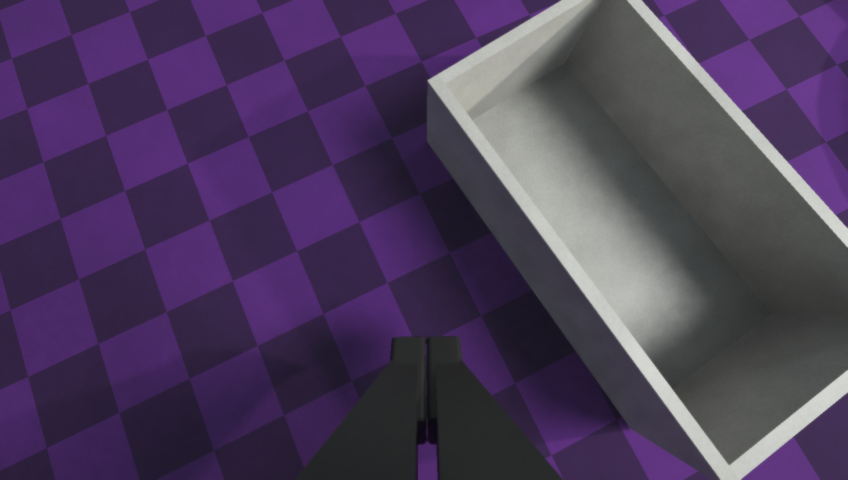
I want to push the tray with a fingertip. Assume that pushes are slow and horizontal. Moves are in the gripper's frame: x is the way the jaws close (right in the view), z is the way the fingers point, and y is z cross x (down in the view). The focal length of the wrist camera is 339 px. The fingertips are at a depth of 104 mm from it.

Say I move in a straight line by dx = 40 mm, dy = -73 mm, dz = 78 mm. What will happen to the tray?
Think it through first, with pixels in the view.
The push goes from (425, 349) to (531, 42).
In the view, it goes mostly up.
The center of mass is at (614, 215). Projected to the push's height, it's at (636, 205).
The push's line passes left of the center of mass.
Pushing up, left of the center of mass, turns it clockwise.
Answer: It slides, and turns clockwise by about 35° (seen from above).

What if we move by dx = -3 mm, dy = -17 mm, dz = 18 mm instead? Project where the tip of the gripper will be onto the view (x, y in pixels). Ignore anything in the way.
(414, 269)
